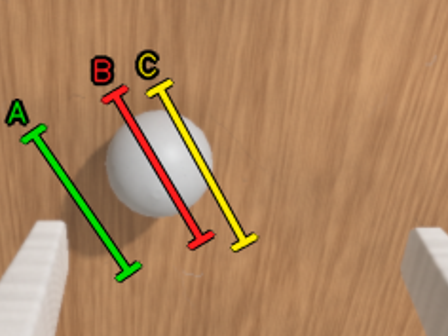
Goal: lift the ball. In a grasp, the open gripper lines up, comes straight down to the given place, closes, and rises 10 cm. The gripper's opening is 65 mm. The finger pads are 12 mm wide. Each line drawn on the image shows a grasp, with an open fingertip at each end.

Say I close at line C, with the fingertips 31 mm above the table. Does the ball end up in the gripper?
No
